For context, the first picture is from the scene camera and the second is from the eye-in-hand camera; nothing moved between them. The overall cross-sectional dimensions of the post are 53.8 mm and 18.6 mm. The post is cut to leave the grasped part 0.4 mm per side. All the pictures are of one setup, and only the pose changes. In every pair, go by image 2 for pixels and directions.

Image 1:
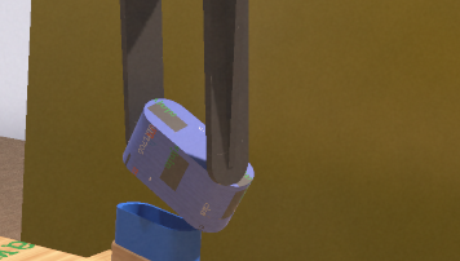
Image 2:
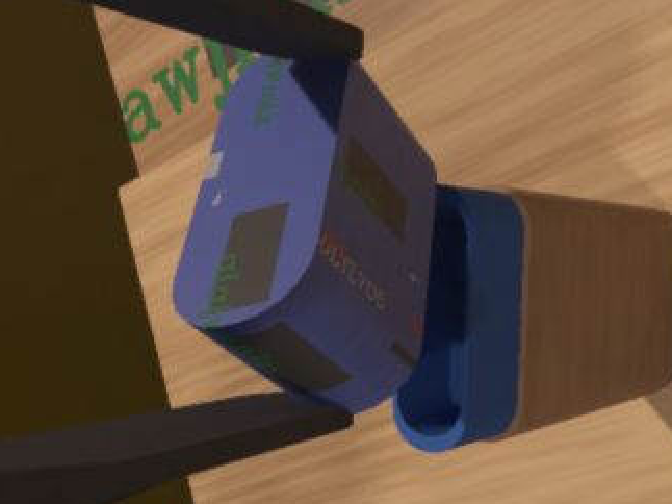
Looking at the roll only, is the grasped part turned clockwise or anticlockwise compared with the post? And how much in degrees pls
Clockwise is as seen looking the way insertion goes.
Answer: Anticlockwise, 20°
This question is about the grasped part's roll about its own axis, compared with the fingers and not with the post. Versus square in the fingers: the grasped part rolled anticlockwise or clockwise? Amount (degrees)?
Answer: Anticlockwise, 19°
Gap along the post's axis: 15.6 mm

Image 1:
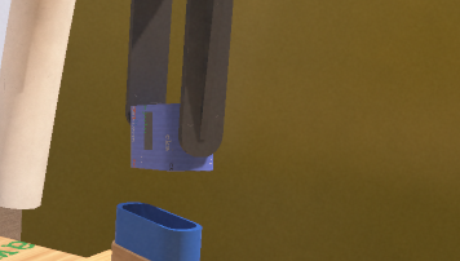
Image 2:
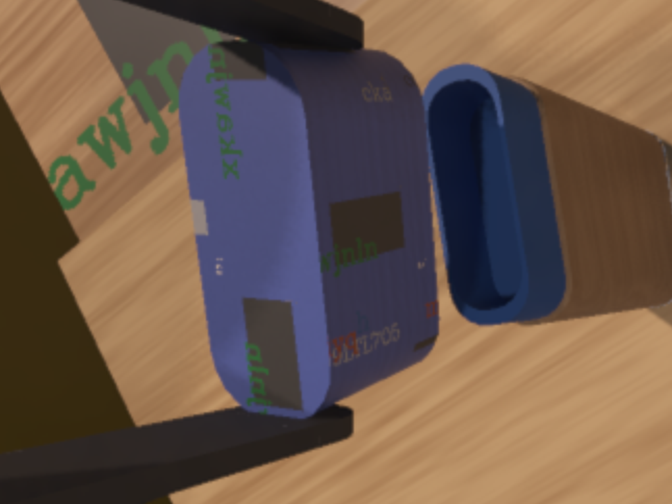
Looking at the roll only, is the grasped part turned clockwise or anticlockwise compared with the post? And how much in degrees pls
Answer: Clockwise, 13°
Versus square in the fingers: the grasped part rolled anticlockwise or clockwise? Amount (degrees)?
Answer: 0°
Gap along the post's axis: 21.2 mm

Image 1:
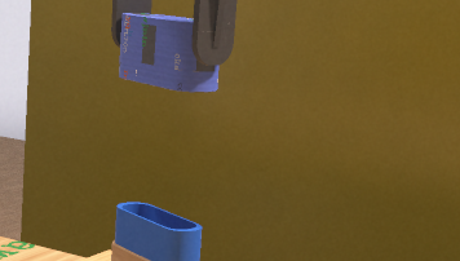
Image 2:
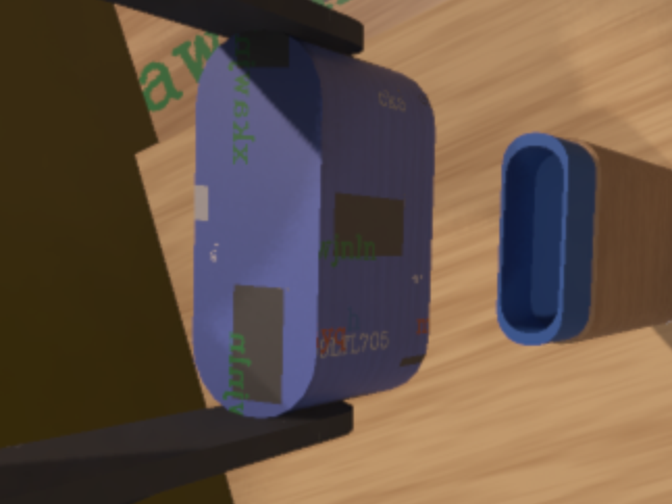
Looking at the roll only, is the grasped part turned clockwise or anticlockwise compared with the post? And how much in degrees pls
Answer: 0°
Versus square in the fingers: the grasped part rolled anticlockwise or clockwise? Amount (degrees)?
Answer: 0°
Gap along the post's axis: 62.9 mm

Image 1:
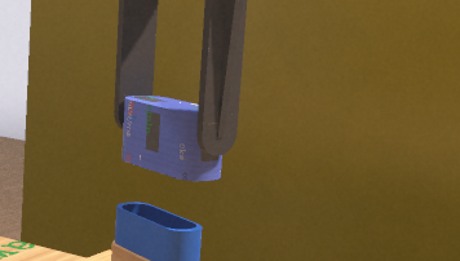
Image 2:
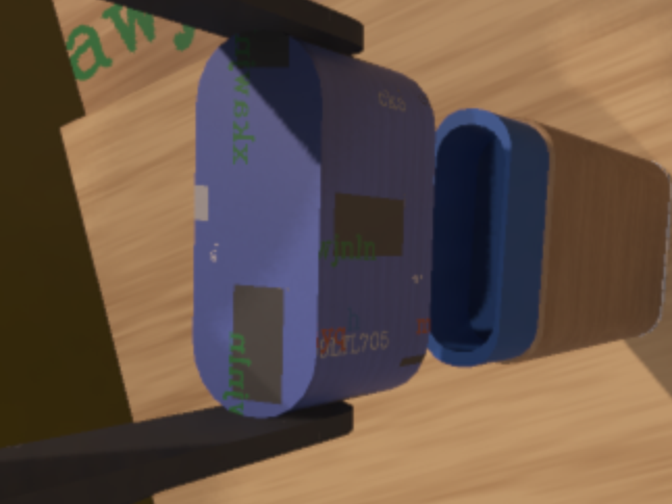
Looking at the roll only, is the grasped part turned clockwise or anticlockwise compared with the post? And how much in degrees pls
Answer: Anticlockwise, 2°
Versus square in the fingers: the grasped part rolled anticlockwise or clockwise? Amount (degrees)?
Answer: 0°
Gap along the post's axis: 22.7 mm

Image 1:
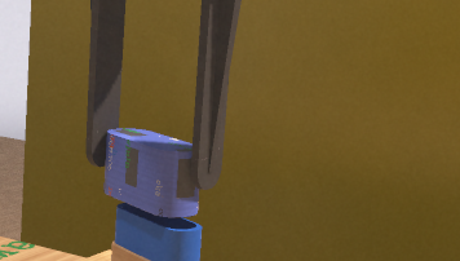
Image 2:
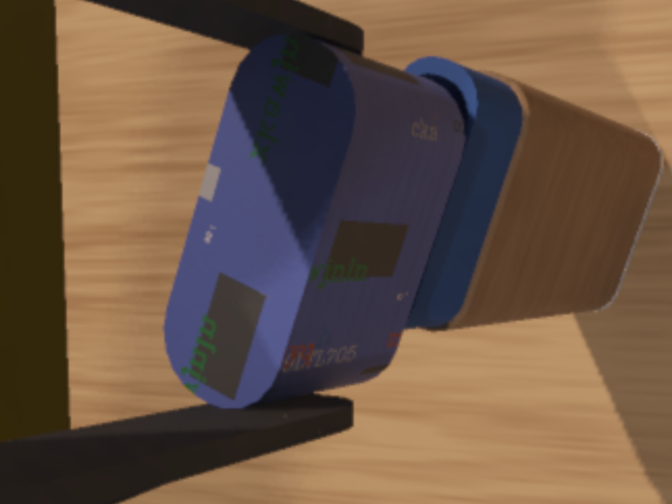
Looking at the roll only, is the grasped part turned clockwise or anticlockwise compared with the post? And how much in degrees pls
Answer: Clockwise, 1°
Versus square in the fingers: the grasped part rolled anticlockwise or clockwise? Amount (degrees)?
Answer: Clockwise, 19°
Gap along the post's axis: 5.1 mm
